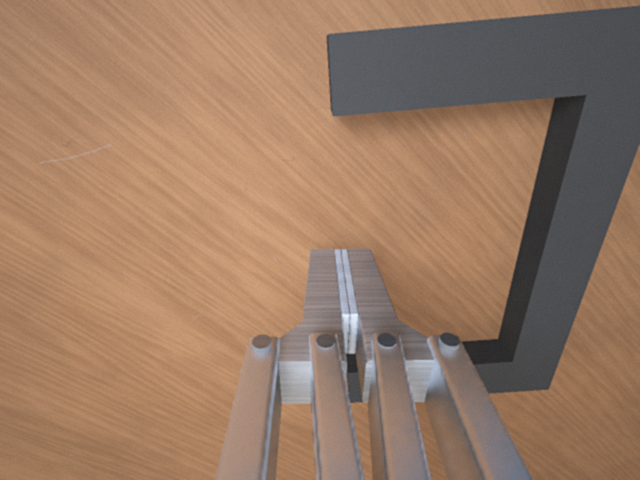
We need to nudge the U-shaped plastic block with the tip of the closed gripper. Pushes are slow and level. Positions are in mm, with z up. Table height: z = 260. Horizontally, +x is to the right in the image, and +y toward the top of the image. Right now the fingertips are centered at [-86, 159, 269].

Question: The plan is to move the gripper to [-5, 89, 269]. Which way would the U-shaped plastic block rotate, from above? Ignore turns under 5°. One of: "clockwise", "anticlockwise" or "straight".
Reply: anticlockwise
